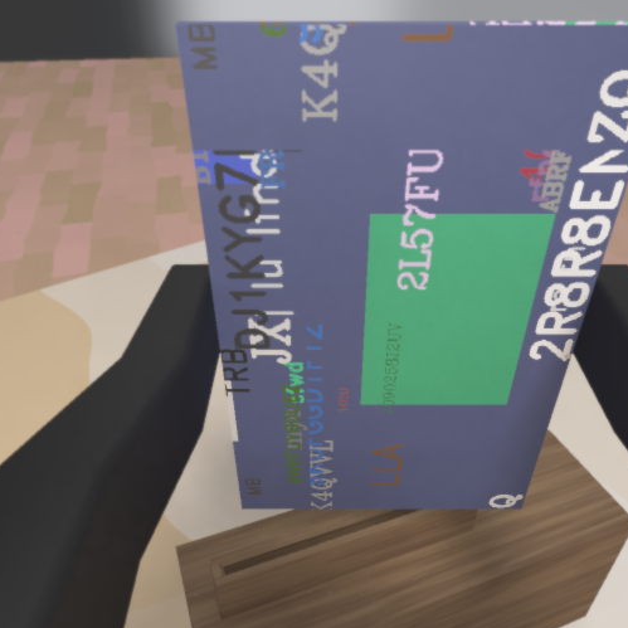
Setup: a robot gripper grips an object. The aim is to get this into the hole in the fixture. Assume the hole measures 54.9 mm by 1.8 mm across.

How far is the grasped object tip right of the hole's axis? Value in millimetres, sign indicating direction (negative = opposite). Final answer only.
5.2
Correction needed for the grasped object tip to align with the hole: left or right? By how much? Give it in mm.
left, 5.2 mm
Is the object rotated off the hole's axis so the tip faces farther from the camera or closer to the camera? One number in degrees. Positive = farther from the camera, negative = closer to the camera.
2
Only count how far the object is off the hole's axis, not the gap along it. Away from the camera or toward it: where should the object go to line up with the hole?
Away from it
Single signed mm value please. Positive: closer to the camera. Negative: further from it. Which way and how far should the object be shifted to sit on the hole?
-2.5
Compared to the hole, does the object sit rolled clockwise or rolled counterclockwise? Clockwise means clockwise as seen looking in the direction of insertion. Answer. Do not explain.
clockwise
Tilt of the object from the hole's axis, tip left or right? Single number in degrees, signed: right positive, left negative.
1
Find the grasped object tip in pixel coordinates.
[381, 507]
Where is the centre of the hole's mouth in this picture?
[353, 525]
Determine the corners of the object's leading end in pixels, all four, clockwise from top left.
[249, 505], [512, 505], [513, 509], [249, 509]
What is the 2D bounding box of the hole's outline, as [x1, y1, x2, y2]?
[225, 485, 465, 571]
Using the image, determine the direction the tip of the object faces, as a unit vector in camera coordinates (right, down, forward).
[0.00, 0.80, 0.60]
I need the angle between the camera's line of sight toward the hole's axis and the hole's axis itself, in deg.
36 degrees
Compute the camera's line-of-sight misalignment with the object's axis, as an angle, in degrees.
36 degrees
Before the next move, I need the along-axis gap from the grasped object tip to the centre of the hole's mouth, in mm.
10.4 mm
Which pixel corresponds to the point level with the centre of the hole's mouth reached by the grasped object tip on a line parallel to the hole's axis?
[377, 539]
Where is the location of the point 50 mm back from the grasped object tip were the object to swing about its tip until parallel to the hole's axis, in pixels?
[409, 291]
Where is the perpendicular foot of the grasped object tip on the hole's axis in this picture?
[356, 493]
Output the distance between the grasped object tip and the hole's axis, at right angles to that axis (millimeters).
5.8 mm
